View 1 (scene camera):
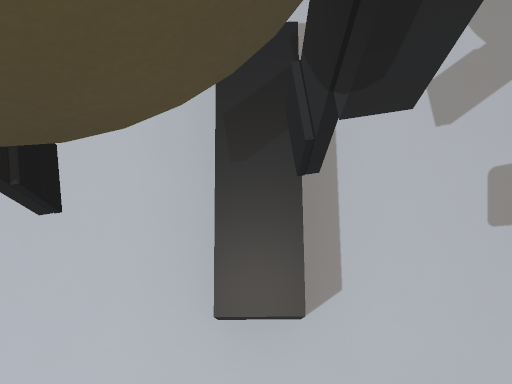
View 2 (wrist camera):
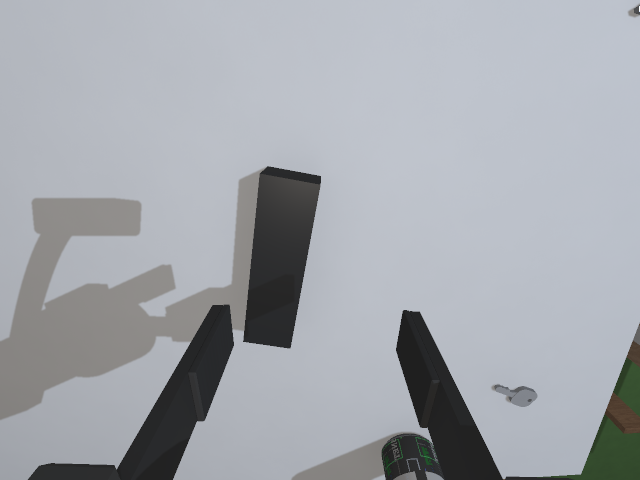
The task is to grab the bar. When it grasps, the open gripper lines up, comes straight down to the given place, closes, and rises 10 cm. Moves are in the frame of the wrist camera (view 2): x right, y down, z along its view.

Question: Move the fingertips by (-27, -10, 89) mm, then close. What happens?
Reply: It's held firmly, and lifts cleanly.

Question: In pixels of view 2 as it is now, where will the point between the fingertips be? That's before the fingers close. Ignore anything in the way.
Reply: (279, 274)

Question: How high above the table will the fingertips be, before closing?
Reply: 14 mm

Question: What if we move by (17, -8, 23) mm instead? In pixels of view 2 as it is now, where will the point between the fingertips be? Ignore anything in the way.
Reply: (353, 296)

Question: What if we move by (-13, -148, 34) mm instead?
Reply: (291, 16)

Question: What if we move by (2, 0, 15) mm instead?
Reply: (321, 317)

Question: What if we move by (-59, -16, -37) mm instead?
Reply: (89, 308)
